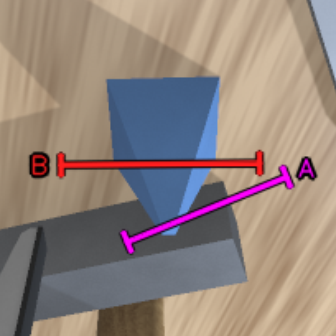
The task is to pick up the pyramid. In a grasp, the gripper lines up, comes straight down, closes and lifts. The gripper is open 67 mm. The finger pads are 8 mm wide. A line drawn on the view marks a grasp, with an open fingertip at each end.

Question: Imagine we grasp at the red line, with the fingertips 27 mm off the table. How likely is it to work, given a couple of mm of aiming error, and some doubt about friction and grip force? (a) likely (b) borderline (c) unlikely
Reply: a
